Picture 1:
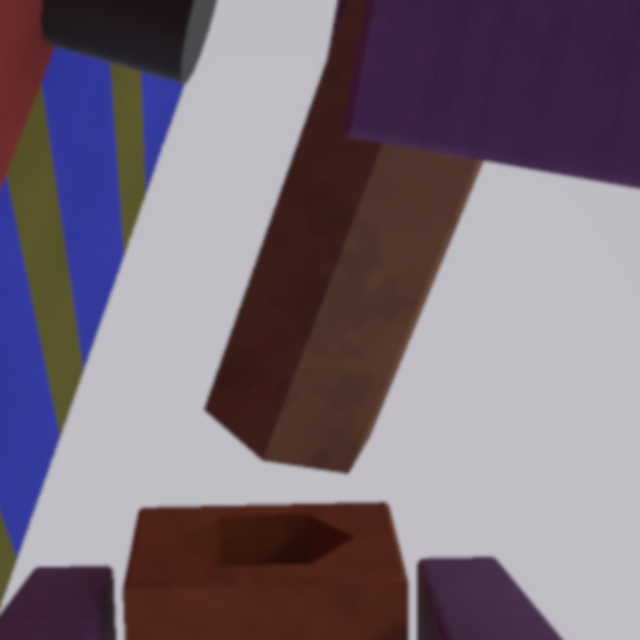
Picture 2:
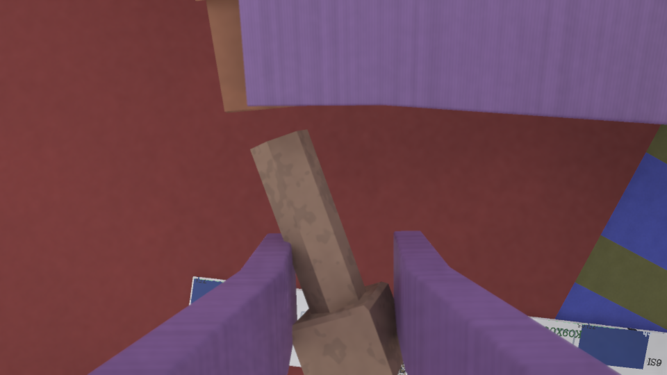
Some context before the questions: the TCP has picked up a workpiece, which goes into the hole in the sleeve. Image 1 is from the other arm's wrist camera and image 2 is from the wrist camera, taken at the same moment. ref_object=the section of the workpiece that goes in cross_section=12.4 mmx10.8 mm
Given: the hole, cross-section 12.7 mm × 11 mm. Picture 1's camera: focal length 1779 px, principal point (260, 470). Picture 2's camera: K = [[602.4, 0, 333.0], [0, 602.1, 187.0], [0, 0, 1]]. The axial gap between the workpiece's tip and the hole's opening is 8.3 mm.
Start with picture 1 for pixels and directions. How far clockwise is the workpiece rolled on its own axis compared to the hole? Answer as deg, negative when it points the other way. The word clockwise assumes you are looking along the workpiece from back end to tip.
-14

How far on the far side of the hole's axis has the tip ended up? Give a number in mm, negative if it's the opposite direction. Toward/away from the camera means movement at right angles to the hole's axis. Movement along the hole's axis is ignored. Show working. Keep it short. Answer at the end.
Picture 1: tip at (288, 423), hole at (264, 538)
Picture 2: tip at (278, 139), hole at (274, 97)
Let g be the gap along the axis, d the offset away from picture 1's camera, and s the offset to the right in picture 1
s ≈ 1.8 mm
In picture 1 it looks 7.9 mm out along the axis: 0.95 g + 0.32 d = 7.9
In picture 2 it looks -0.2 mm across the axis (right is positive): -0.99 d - 0.1 s = -0.2
Solving: g = 8.3 mm, d = 0.0 mm
=> 0.0

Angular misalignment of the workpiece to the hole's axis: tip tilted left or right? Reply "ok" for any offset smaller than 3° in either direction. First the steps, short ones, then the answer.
Tip at (288, 423)
10 mm back along its center line: (335, 299)
If it were straight, that would be at (285, 280)
The difference has a component of 49.2 px right
At about 15.04 px/mm, that's 49.2 / 15.04 = 3.3 mm
Its back end leans asin(3.3 / 10) = 19° that way, so its tip points left
=> left

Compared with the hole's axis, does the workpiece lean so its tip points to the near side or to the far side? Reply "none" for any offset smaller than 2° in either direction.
far side
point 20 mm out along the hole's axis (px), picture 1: (258, 256)
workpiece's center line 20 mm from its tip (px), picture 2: (312, 231)
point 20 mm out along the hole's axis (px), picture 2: (286, 188)
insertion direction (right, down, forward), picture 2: [-0.09, -0.92, -0.38]
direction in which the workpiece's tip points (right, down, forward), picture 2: [-0.34, -0.94, -0.04]
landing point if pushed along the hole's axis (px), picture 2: (273, 99)
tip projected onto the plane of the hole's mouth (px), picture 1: (290, 538)

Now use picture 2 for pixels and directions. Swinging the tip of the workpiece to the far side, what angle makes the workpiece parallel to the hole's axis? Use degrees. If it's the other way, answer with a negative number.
-21

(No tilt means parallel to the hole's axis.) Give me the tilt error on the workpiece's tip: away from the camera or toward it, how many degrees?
Away from the camera, 21°
